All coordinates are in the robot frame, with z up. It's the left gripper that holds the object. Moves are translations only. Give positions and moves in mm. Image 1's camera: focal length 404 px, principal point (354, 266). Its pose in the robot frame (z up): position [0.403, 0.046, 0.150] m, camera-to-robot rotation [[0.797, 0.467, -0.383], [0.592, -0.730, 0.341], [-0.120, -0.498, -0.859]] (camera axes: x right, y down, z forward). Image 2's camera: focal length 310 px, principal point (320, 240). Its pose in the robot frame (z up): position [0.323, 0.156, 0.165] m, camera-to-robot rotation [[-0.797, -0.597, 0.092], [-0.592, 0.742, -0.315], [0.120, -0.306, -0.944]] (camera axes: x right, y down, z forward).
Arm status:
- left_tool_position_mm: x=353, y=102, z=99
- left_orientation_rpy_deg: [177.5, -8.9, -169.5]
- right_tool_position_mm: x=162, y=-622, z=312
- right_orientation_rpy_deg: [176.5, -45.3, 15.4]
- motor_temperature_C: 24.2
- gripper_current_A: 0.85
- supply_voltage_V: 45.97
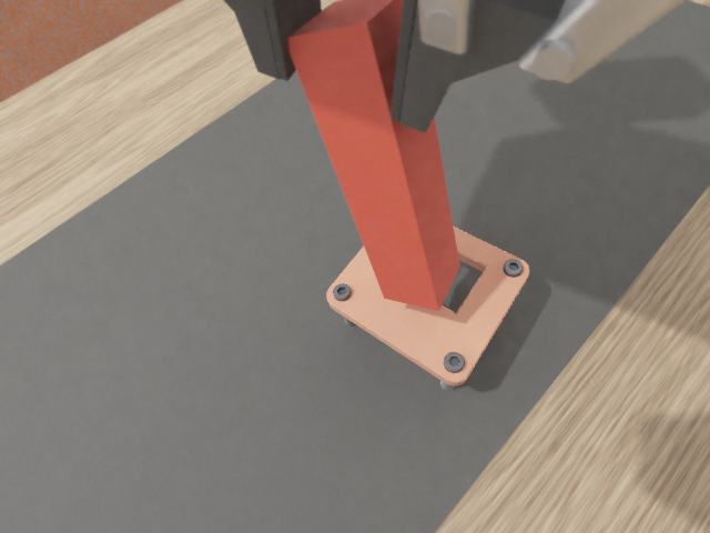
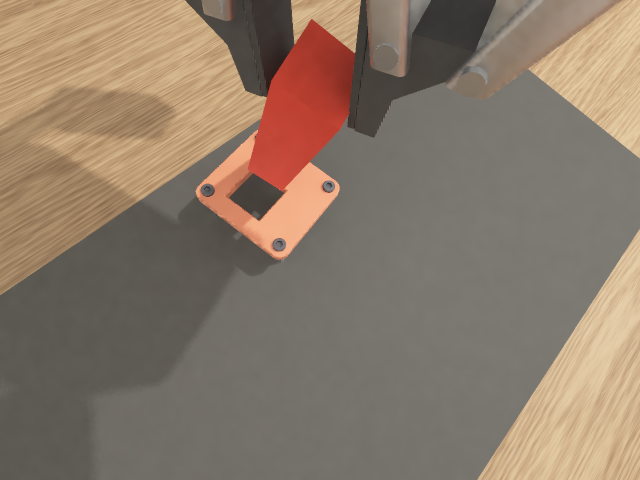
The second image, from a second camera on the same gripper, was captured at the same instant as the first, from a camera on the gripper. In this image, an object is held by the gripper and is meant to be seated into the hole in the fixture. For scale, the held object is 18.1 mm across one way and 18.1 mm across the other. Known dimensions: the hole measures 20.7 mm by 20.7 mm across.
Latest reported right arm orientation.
[176.5, -45.3, 15.4]
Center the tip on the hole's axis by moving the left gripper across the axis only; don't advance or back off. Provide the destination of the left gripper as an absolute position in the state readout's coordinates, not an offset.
x=355, y=115, z=99
